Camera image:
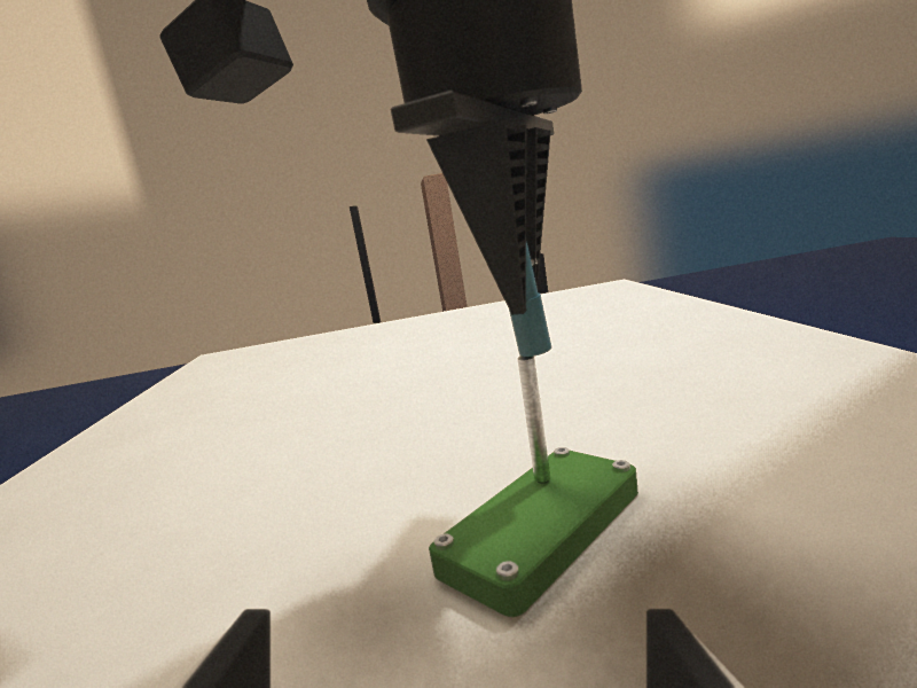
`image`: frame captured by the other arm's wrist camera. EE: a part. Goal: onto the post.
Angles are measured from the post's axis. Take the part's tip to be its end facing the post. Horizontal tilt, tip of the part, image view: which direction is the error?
Right
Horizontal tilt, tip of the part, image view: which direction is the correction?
Left
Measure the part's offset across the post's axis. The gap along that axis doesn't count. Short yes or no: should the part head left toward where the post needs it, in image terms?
Yes
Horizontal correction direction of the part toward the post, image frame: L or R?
L
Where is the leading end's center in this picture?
(535, 351)
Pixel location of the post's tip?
(525, 354)
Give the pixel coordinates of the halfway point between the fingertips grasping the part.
(524, 307)
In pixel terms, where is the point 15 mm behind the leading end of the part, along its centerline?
(527, 314)
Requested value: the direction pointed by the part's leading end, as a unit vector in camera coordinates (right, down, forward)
[0.24, 0.94, 0.25]
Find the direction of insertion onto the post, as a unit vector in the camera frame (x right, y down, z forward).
[0.16, 0.96, 0.24]
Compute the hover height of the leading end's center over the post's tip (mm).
0.6 mm
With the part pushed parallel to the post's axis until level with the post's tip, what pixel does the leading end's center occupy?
(535, 352)
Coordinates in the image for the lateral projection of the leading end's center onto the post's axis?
(525, 352)
